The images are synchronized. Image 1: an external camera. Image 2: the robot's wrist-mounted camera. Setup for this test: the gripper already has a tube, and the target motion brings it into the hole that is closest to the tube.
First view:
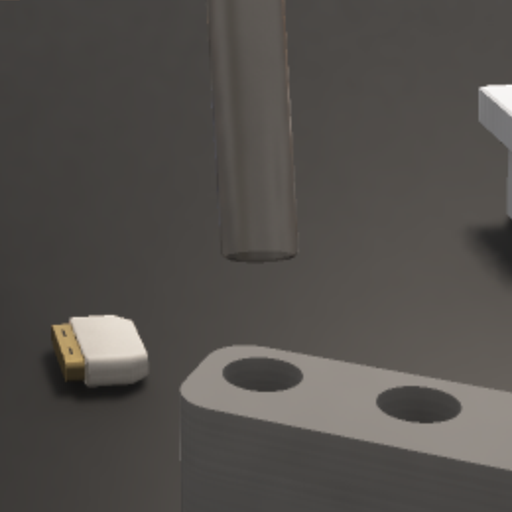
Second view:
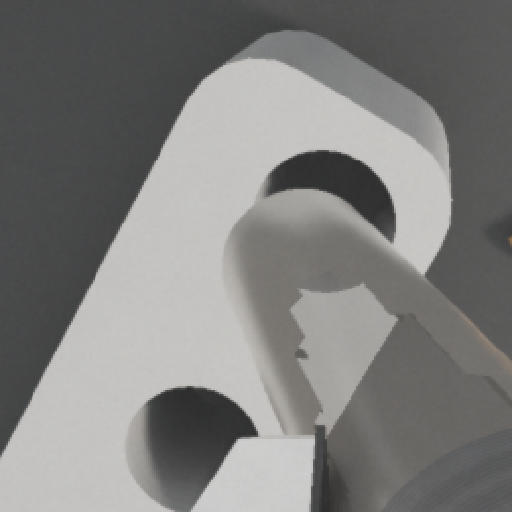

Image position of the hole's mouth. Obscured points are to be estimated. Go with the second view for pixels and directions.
x=324, y=222
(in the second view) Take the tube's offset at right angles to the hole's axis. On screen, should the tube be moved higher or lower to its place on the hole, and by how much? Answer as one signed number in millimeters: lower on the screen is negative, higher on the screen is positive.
-1 mm
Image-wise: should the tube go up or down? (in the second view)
Down
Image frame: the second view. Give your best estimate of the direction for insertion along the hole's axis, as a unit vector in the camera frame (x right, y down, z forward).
[0.00, -0.35, 0.94]
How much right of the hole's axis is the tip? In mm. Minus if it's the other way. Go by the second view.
-1
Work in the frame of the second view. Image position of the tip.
x=301, y=268
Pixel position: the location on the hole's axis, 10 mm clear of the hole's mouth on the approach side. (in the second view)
x=319, y=236
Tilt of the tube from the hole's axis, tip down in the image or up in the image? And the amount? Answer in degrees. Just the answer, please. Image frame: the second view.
Down, 0.7 deg
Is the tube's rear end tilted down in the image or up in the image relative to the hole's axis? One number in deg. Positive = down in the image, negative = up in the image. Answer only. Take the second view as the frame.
-0.7
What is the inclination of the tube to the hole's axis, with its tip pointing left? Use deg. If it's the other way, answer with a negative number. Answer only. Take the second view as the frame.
12.6
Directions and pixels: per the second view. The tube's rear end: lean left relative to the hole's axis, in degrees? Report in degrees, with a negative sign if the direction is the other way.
-12.6
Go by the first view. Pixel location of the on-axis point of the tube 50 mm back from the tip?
x=248, y=63
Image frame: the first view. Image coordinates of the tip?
x=259, y=256
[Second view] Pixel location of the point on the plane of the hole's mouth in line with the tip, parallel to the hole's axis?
x=319, y=217
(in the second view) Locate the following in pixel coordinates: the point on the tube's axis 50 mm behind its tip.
x=375, y=377
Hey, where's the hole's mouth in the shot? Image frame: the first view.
x=262, y=374
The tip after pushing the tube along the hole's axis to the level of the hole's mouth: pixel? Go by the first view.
x=260, y=375
